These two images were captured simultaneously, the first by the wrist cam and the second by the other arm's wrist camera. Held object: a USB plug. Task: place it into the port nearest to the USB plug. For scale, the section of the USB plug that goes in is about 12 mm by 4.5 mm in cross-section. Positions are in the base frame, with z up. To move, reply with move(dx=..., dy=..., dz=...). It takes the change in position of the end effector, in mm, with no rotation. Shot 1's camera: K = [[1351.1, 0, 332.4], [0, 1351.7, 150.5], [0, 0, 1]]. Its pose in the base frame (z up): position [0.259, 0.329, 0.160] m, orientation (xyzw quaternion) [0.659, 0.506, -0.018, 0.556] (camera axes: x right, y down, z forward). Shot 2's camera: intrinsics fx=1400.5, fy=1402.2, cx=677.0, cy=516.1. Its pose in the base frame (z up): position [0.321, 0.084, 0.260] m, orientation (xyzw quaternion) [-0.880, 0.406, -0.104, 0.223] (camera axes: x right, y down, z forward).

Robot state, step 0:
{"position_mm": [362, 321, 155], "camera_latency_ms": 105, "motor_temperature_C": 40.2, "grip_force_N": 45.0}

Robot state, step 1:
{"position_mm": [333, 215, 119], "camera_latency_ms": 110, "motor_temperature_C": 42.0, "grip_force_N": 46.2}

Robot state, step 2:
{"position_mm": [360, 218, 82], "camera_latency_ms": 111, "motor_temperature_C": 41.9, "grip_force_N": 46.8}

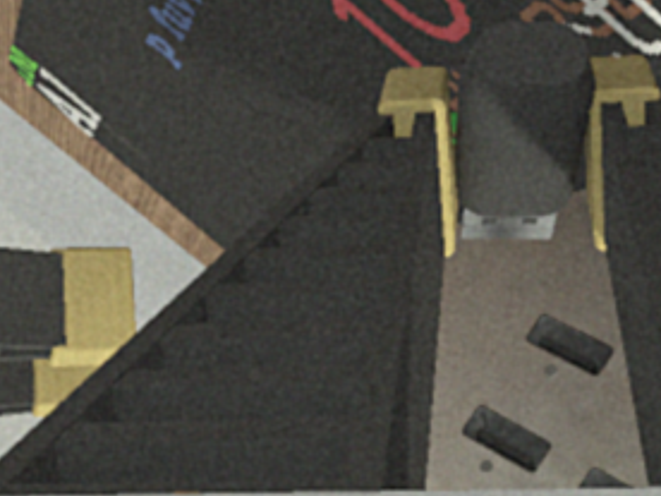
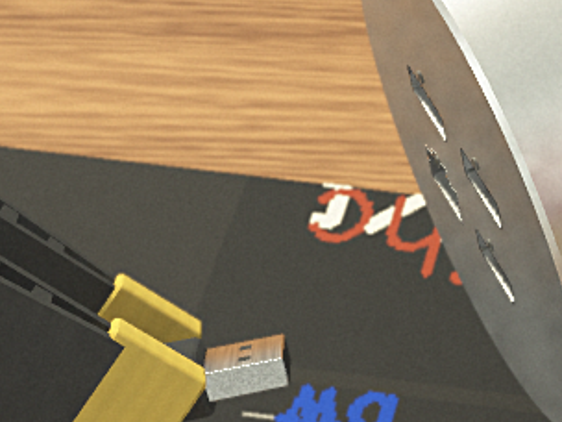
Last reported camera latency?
111 ms
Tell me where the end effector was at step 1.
[333, 215, 119]
